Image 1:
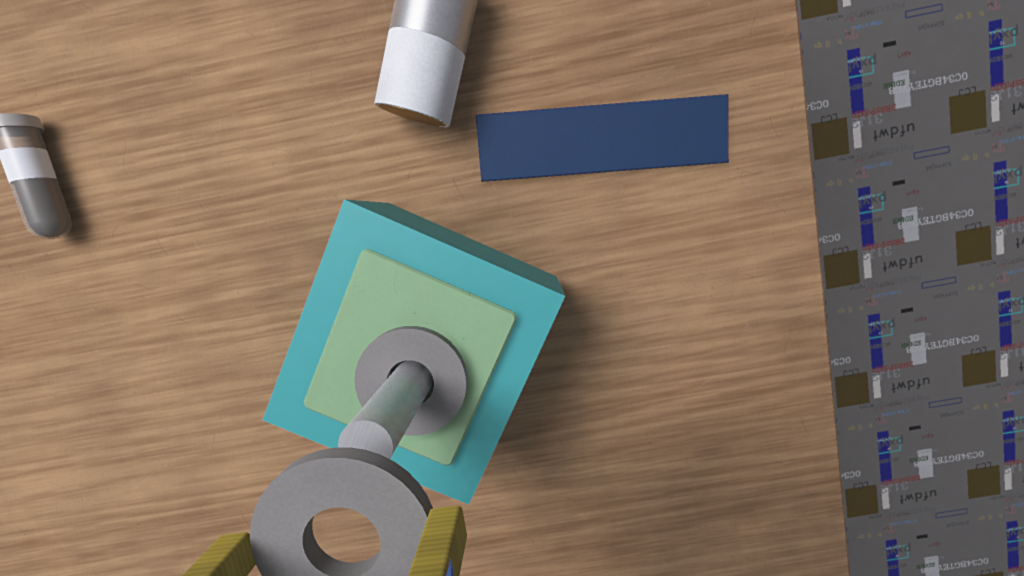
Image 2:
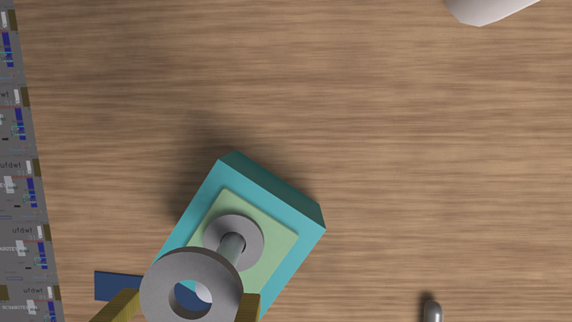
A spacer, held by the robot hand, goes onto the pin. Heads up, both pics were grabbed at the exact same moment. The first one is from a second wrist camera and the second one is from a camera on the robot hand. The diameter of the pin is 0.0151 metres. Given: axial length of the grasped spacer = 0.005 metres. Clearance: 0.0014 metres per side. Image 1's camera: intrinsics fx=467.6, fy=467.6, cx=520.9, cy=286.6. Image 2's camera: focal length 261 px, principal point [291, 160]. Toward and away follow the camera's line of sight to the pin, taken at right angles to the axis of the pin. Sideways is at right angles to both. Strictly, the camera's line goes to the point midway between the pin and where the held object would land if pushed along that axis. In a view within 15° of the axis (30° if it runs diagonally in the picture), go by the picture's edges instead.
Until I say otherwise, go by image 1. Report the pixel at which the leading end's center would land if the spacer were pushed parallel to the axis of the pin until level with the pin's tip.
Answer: [374, 484]

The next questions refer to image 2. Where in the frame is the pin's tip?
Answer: [210, 289]

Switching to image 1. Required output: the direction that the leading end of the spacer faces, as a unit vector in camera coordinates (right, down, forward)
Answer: [0.02, -0.16, 0.99]

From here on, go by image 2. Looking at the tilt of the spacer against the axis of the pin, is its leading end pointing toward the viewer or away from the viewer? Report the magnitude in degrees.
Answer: 0.0 degrees

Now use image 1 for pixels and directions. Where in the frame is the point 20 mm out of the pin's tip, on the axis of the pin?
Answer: [335, 488]

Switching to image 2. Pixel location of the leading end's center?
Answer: [194, 292]

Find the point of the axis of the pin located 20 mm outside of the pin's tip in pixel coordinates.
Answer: [194, 319]

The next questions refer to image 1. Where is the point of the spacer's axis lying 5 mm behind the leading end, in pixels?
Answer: [341, 543]

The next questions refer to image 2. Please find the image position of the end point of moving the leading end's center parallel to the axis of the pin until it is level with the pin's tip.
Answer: [209, 268]

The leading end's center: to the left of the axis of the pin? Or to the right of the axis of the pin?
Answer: Left

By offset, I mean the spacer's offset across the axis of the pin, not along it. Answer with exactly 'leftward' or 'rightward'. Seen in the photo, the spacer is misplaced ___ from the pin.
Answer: leftward

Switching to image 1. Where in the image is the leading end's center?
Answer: [349, 528]

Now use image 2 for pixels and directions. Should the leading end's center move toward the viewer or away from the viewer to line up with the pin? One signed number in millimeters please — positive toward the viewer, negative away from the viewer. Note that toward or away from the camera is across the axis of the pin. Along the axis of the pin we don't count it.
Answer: -10.2

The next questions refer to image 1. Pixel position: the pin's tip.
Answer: [365, 446]

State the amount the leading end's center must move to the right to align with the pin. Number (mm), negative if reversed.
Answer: -7.8

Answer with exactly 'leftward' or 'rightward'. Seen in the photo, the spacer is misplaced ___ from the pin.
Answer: rightward
